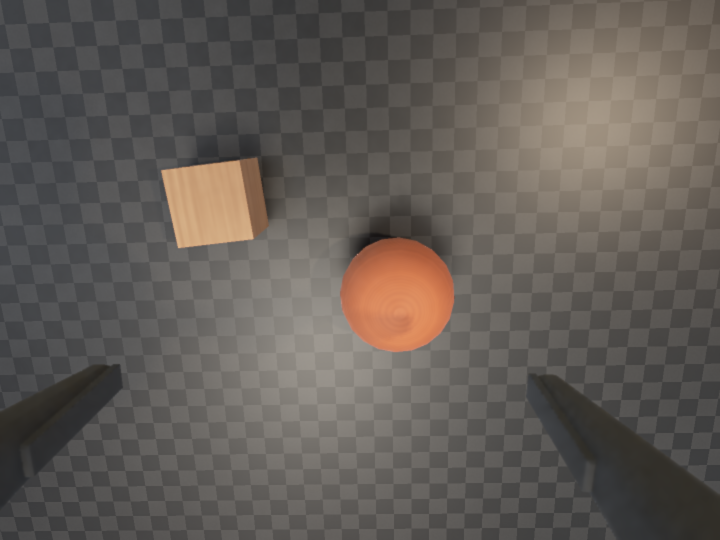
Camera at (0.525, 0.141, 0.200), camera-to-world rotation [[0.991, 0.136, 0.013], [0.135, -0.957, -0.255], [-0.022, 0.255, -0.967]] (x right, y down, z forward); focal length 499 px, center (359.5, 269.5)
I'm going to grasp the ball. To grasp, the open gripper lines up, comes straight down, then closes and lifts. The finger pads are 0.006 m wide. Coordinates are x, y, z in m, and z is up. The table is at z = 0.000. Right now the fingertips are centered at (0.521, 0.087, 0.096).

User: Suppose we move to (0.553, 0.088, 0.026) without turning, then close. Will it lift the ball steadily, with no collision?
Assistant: Yes

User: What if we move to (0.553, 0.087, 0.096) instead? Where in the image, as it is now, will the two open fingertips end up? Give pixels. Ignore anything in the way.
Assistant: (257, 393) and (662, 403)

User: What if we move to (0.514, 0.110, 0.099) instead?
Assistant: (81, 281) and (520, 290)

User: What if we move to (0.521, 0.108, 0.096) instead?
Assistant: (123, 287) and (548, 295)

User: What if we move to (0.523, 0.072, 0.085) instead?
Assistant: (148, 408) and (507, 416)

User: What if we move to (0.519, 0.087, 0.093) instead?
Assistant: (120, 368) and (514, 377)

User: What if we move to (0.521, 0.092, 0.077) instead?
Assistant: (156, 325) and (509, 333)
